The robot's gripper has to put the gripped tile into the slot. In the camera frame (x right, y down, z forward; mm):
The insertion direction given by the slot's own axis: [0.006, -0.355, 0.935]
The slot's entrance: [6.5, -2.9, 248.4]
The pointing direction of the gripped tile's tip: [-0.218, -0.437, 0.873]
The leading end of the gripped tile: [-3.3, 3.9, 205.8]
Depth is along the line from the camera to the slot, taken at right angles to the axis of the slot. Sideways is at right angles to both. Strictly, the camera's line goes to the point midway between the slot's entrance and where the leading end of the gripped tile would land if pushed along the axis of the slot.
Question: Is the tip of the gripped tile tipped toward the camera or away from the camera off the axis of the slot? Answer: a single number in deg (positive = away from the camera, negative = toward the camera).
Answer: -6
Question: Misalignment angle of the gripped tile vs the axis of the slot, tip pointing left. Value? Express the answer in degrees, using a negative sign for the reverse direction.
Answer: 13
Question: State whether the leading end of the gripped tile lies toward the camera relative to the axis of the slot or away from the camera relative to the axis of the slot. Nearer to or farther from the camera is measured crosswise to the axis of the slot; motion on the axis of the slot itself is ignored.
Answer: Toward
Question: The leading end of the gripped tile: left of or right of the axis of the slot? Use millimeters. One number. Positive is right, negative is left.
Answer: -10
